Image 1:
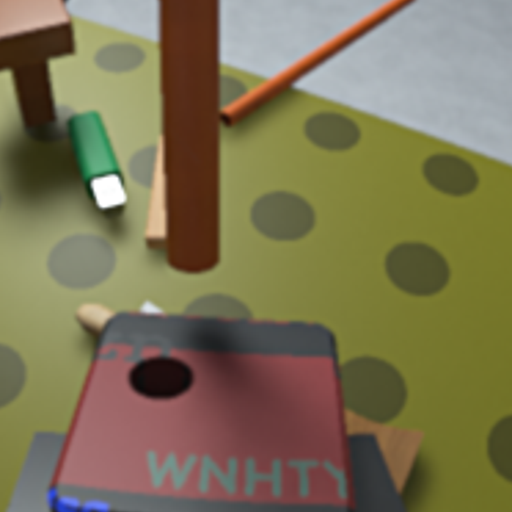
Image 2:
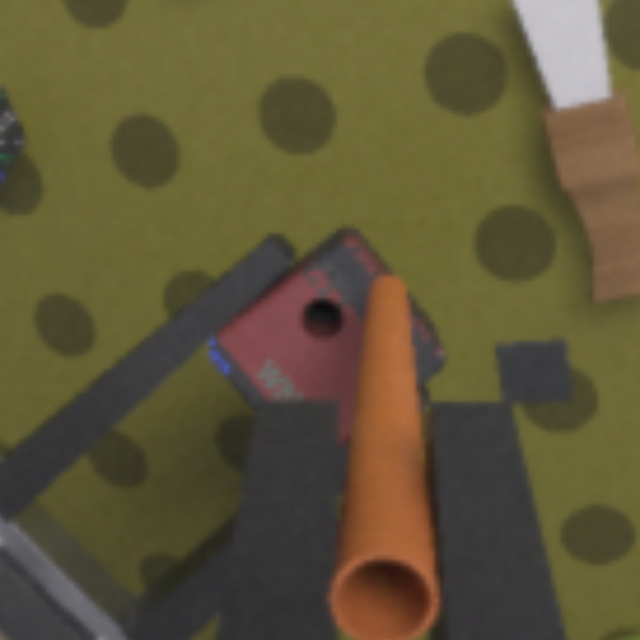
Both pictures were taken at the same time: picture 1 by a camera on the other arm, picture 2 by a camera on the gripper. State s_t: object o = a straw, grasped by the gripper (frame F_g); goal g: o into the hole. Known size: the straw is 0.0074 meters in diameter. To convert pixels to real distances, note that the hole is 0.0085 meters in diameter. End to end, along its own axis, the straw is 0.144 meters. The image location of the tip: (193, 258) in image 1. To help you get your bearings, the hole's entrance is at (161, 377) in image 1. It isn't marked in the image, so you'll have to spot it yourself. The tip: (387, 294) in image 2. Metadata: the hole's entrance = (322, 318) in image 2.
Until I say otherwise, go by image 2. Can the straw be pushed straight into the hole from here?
Not yet. Shift the straw 13 mm left and 7 mm down in the image. Then slide it straight in.
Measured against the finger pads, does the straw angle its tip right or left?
right
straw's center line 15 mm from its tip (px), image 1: (191, 158)
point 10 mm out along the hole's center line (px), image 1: (159, 314)
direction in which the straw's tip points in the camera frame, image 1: [0.01, 0.92, 0.40]
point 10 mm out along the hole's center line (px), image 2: (320, 328)
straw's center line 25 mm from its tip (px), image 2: (387, 316)
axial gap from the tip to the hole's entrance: 9 mm
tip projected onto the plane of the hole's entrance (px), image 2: (386, 286)
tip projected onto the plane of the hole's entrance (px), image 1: (192, 314)
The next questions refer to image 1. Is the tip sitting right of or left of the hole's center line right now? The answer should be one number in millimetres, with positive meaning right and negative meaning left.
4
